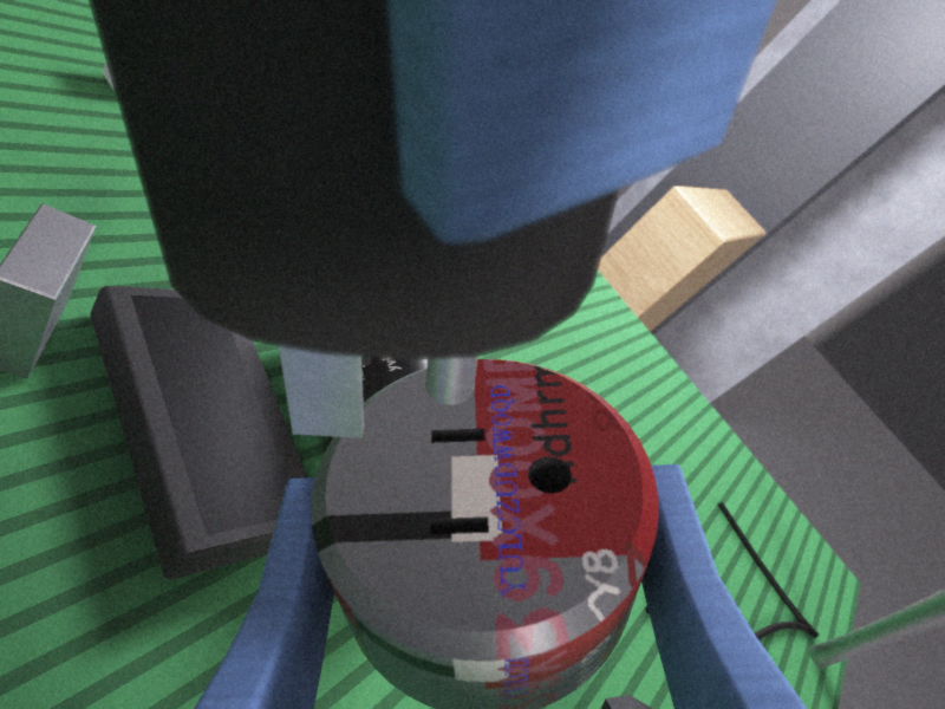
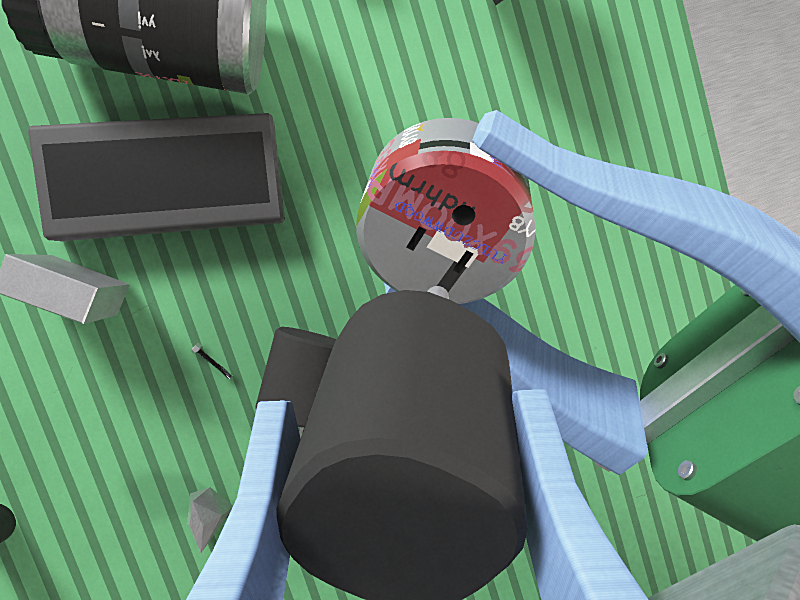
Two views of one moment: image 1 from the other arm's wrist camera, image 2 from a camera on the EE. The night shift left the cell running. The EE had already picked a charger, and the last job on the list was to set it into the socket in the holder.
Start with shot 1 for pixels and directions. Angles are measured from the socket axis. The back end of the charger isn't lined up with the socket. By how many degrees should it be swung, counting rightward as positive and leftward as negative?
-7°

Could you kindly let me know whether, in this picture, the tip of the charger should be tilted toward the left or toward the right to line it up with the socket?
The tip should be tilted toward the right.

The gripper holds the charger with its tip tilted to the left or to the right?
The tip is tilted to the left.

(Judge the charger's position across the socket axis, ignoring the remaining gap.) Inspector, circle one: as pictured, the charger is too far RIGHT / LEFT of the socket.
Left

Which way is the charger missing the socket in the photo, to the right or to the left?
It's missing it to the left.

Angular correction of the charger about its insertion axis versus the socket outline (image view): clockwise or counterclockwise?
counterclockwise

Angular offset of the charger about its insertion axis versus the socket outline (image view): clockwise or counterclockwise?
clockwise

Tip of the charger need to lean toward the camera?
No
